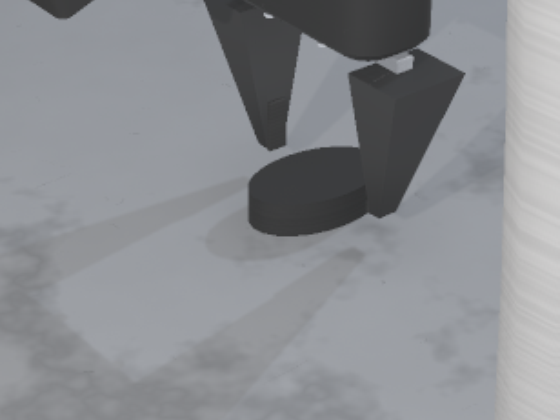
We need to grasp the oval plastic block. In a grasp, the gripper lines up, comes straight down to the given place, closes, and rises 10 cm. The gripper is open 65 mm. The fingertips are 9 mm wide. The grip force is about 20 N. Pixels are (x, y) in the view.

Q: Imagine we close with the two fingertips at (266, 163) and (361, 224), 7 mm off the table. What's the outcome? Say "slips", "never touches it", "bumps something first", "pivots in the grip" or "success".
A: success
